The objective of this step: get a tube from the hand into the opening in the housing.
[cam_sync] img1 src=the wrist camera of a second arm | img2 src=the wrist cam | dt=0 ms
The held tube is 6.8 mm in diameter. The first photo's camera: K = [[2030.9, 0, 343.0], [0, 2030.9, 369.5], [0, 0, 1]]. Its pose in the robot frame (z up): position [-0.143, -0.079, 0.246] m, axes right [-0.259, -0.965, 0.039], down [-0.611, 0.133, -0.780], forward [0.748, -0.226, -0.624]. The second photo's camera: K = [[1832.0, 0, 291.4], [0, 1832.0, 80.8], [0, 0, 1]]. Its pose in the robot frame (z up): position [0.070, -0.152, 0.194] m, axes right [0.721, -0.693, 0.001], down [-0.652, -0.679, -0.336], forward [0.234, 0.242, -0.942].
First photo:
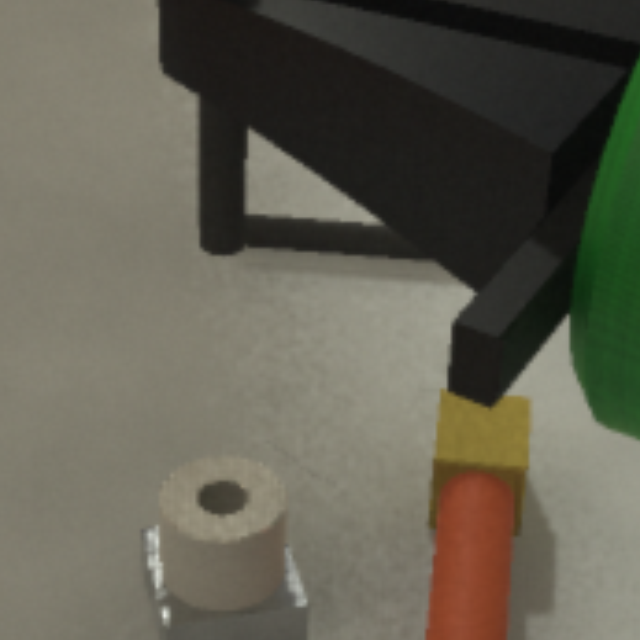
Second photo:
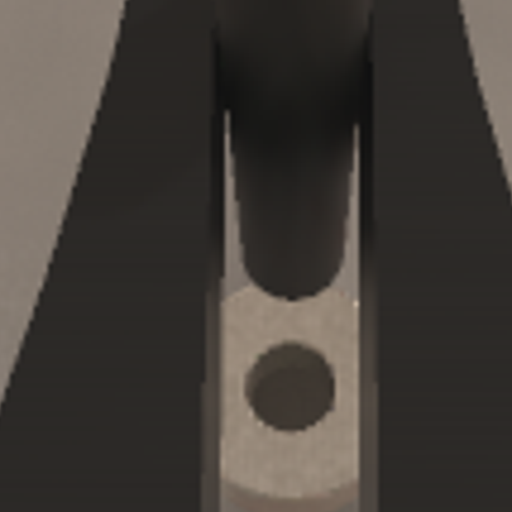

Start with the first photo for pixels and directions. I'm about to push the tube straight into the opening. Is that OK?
Yes. It's lined up and straight, so slide it straight in.
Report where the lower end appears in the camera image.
x=222, y=242
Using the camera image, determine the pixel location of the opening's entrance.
x=222, y=496
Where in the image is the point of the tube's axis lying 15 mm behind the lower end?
x=222, y=153
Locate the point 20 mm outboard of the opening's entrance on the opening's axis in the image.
x=223, y=399
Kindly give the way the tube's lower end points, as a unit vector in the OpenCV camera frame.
[-0.04, 0.78, 0.63]
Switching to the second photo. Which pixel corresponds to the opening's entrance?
x=290, y=387
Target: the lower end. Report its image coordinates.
x=292, y=250
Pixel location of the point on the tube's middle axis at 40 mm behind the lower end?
x=292, y=27
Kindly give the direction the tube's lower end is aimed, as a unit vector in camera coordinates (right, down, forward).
[0.00, 0.34, 0.94]
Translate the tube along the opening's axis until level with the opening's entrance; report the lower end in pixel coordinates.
x=292, y=384
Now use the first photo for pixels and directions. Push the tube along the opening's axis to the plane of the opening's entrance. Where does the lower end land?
x=222, y=495
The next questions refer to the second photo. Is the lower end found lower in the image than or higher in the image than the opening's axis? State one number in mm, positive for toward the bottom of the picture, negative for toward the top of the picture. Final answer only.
-0.2
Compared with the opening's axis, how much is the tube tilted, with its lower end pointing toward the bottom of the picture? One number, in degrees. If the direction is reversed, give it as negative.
0
